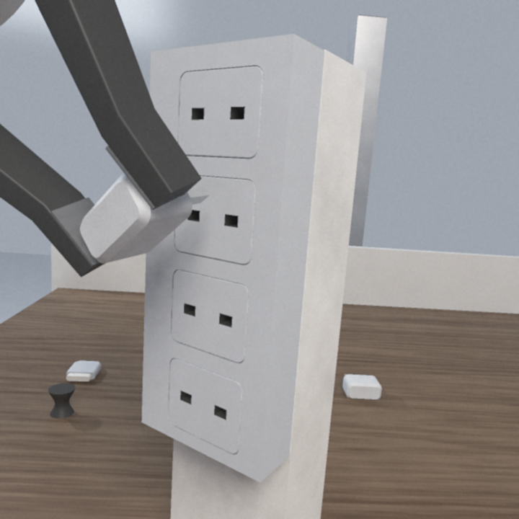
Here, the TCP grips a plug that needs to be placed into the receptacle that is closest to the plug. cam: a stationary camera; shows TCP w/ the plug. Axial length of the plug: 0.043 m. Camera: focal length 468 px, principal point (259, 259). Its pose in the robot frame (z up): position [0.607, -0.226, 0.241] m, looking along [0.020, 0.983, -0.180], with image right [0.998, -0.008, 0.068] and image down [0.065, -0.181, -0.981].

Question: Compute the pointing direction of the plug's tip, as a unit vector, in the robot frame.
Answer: [0.55, 0.83, 0.08]

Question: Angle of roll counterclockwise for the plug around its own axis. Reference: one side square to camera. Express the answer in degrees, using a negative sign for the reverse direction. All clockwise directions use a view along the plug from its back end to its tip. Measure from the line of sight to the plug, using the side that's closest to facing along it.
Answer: 25

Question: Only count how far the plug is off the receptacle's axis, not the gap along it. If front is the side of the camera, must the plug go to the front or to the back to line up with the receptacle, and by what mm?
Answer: To the front, 4.3 mm.

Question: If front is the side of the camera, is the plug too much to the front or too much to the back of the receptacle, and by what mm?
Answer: Too much to the back, 4.3 mm.

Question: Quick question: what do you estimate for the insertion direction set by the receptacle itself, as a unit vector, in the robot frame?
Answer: [0.57, 0.82, 0.00]

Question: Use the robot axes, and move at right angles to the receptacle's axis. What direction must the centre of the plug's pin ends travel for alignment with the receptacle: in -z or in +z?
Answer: -z

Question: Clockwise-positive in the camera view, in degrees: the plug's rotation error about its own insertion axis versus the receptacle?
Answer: -38°

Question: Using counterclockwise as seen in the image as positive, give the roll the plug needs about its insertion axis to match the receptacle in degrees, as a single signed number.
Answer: -38

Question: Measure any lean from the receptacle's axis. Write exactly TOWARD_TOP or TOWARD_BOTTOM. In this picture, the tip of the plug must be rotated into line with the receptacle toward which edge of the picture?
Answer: TOWARD_BOTTOM

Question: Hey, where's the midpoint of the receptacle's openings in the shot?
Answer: (211, 218)

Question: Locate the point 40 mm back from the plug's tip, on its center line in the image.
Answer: (114, 220)

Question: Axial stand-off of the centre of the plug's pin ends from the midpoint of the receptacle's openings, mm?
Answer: 10.5 mm

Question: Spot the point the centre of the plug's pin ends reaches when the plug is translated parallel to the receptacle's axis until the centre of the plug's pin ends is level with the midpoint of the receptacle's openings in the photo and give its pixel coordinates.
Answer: (204, 208)

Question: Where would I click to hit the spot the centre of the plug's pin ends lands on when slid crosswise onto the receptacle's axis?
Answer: (196, 219)

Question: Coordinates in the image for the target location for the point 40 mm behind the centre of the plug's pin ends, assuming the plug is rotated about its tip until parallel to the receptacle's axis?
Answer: (112, 211)
